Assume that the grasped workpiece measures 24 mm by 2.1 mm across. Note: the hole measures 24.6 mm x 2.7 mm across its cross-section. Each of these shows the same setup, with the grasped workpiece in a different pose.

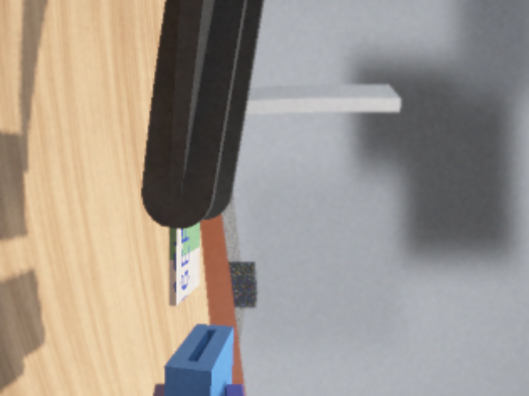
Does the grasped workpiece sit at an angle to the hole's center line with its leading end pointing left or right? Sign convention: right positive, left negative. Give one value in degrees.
0

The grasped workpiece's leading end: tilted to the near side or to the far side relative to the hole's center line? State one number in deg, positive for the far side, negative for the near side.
0

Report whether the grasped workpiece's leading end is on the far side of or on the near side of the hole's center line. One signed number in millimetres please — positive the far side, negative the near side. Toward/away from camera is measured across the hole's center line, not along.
3.0

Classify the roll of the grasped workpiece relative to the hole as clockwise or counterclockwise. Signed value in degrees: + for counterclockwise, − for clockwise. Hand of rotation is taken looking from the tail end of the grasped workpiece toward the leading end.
0
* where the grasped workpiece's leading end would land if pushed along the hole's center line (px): (185, 340)
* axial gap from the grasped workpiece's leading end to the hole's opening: 13.6 mm

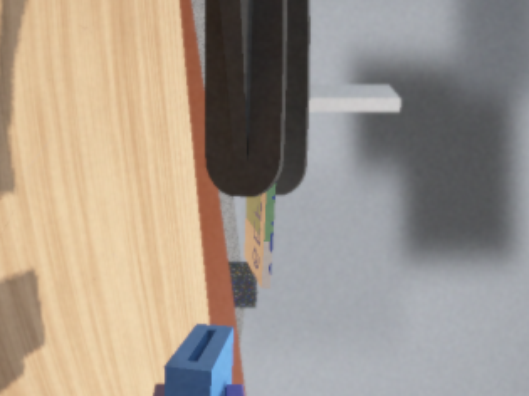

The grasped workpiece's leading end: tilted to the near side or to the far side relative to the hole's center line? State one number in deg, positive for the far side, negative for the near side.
9

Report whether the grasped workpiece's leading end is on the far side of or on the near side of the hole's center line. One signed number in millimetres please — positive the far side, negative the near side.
-2.2

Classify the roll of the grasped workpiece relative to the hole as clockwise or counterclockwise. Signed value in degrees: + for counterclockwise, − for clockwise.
18
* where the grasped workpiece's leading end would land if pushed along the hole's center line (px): (252, 348)
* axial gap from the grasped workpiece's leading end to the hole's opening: 21.7 mm
